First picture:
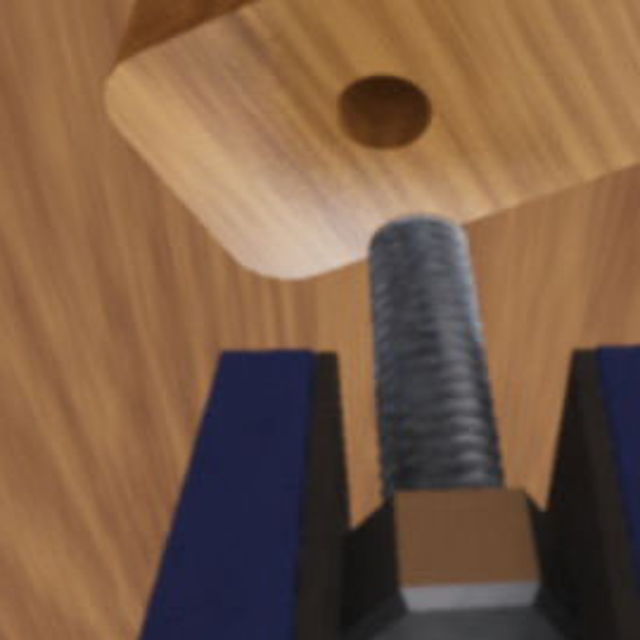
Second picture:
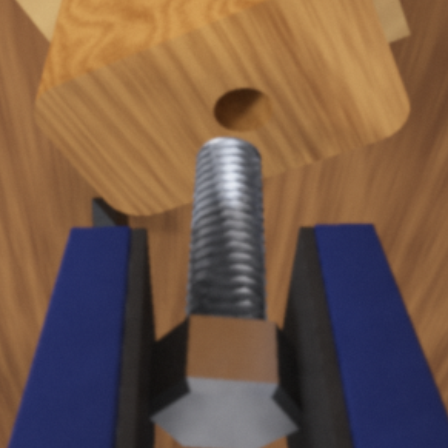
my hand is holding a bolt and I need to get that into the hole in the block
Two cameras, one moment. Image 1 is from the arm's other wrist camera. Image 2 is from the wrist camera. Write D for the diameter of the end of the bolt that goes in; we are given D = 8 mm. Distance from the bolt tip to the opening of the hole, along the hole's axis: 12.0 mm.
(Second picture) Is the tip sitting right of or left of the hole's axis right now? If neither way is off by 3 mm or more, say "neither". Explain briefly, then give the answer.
Tip at [228, 158], hole at [243, 110]
Gap along the axis ≈ 12.0 mm
Pushed straight in, it lands at [224, 91]
Its miss has a component of 17.3 px left
Scale that way ≈ 7.47 px/mm
Offset = 17.3 / 7.47 = 2.3 mm
Answer: neither

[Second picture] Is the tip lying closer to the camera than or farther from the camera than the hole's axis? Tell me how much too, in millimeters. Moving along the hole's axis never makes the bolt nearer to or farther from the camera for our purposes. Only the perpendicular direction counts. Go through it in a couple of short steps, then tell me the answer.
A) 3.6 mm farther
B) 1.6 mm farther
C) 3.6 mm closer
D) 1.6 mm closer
The second picture: tip at [228, 158], hole at [243, 110]
The first picture: tip at [417, 246], hole at [383, 113]
Let g be the gap along the axis, d the offset away from the second picture's camera, and s the offset to the right in the second picture
s ≈ -2.3 mm
In the second picture it looks 5.5 mm out along the axis: 0.68 g + 0.73 d + 0.01 s = 5.5
In the first picture it looks 10.2 mm out along the axis: 0.64 g - 0.77 d + 0.1 s = 10.2
Solving: g = 12.0 mm, d = -3.6 mm
Answer: C

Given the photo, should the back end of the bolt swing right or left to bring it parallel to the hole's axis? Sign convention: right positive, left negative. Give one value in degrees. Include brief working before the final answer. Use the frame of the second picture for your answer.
Tip at [228, 158]
30 mm back along its center line: [224, 418]
If it were straight, that would be at [246, 418]
The difference has a component of 22.0 px left
At about 11.83 px/mm, that's 22.0 / 11.83 = 1.9 mm
Its back end leans asin(1.9 / 30) = 4° that way, so its tip points right
Answer: +4

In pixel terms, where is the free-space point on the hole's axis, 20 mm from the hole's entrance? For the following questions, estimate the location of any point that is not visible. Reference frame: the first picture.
[380, 298]

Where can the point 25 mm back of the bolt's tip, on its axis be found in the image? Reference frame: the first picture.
[450, 557]

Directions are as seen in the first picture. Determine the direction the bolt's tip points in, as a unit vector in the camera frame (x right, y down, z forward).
[-0.09, -0.66, 0.75]

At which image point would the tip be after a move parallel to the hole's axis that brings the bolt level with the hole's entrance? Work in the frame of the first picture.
[415, 143]
